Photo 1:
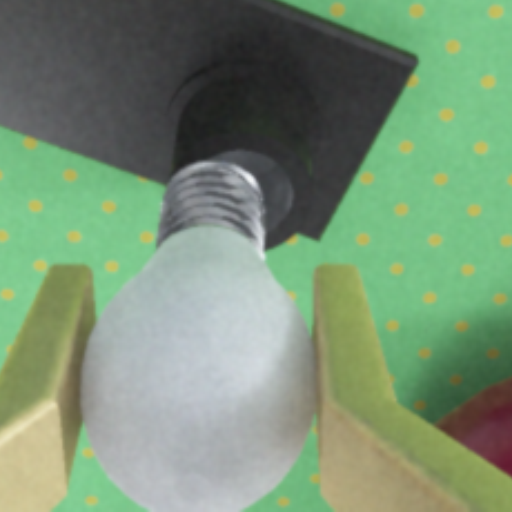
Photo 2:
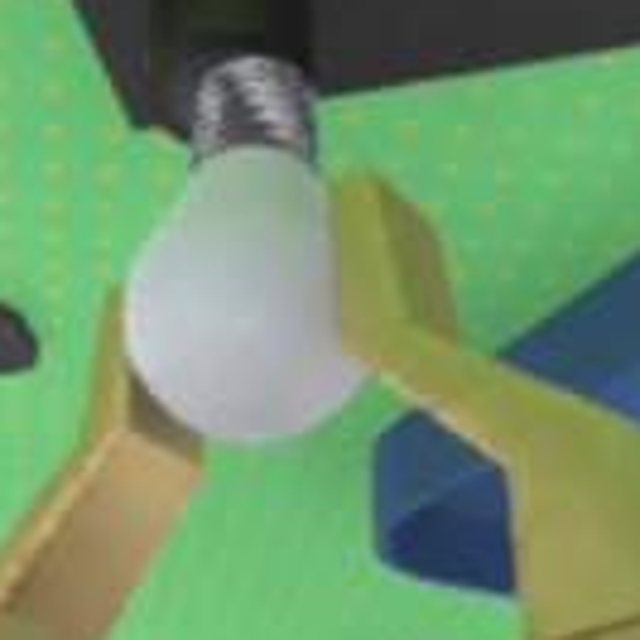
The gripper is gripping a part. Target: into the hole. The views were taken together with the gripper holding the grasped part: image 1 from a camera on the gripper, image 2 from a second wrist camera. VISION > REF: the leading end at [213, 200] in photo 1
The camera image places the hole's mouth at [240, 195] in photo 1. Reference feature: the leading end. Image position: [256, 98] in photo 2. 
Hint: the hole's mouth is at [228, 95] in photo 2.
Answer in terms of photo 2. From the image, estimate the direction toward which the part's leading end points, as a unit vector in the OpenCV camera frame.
[0.01, -0.72, 0.69]
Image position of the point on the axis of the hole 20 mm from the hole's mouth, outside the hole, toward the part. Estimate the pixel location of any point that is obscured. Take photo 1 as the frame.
[236, 301]
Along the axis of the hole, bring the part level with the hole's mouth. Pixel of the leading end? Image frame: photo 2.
[256, 85]
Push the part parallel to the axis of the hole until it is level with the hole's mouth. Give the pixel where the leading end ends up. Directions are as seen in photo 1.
[214, 190]
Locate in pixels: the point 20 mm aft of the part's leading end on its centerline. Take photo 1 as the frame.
[205, 310]
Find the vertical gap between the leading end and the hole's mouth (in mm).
2.2
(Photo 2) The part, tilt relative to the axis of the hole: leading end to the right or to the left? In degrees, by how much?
0°
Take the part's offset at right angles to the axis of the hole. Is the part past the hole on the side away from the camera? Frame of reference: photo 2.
No
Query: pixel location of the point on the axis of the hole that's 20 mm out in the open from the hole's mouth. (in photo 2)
[223, 229]
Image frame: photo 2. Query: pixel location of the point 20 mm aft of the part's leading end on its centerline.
[253, 236]
